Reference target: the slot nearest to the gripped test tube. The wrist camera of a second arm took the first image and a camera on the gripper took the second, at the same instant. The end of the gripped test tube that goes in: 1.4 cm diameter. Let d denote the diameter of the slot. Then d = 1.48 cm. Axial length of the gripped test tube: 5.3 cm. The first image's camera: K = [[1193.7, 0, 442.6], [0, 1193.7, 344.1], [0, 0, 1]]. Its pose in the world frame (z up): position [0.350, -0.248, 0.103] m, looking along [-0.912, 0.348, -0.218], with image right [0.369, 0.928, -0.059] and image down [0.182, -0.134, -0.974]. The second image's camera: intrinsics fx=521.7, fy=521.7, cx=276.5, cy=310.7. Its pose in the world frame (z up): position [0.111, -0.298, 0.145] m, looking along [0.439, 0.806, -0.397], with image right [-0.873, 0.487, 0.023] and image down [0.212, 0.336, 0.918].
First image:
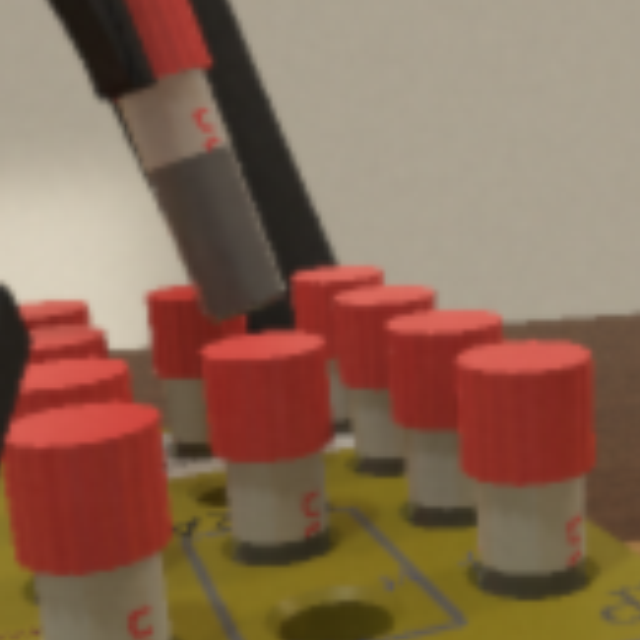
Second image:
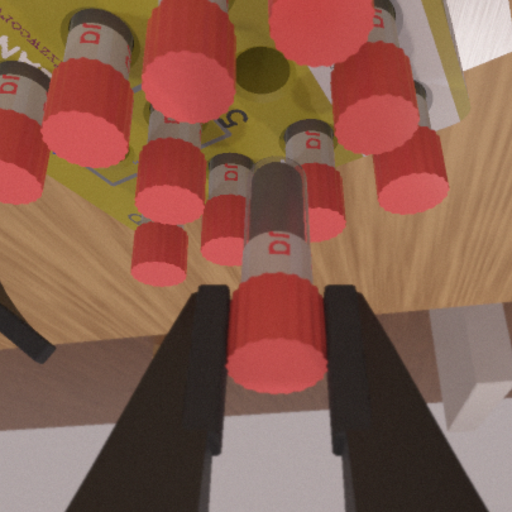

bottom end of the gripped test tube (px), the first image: (246, 308)
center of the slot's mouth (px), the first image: (241, 487)
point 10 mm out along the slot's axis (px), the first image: (235, 430)
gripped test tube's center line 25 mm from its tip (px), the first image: (190, 163)
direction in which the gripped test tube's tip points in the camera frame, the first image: [0.33, 0.92, 0.19]
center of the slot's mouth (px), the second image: (261, 76)
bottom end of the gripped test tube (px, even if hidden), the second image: (276, 179)
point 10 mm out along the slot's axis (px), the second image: (262, 106)
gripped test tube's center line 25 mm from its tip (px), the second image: (276, 253)
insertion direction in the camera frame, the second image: [-0.02, -0.92, 0.40]
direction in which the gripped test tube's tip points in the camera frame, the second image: [0.00, -0.78, 0.63]
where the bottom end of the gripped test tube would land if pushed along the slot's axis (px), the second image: (274, 84)
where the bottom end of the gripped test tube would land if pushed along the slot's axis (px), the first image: (263, 481)
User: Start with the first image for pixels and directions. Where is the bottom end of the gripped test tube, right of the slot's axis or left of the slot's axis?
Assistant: right
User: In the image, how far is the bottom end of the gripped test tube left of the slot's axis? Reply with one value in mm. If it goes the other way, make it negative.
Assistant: -3.7
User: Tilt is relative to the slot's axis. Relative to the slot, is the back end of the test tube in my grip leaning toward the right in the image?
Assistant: No
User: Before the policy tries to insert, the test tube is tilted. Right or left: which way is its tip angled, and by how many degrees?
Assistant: Right, 15 degrees
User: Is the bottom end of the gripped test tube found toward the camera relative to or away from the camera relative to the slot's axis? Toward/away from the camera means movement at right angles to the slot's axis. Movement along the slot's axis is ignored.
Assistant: away
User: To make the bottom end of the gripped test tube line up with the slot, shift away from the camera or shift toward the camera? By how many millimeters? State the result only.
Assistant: 2.2 mm toward
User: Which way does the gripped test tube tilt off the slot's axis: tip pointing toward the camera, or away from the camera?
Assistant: toward
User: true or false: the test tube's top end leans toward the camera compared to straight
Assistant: false
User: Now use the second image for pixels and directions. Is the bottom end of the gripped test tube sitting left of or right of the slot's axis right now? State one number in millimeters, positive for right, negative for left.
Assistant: 3.2
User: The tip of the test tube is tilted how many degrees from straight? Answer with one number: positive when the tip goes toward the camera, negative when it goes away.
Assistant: -16°
